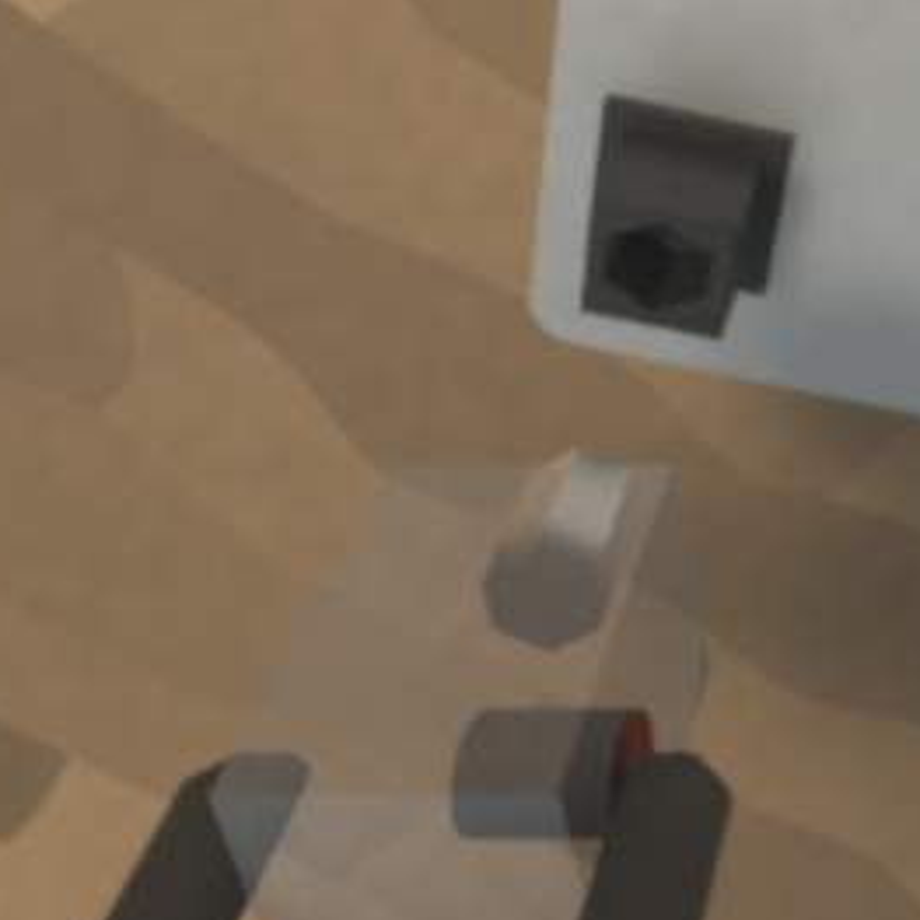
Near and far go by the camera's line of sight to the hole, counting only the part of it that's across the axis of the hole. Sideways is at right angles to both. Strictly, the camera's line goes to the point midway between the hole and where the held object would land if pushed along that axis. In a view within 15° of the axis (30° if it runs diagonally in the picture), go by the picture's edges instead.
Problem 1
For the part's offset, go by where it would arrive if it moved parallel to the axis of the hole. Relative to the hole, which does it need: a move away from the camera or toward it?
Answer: toward

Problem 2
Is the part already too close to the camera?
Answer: No

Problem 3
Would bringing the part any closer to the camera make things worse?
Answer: No

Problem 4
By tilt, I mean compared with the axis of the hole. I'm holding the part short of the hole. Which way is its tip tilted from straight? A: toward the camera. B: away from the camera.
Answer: B

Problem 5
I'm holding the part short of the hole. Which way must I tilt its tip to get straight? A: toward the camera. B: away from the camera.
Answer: A

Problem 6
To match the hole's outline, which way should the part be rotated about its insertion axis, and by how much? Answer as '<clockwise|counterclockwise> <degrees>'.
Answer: clockwise 15
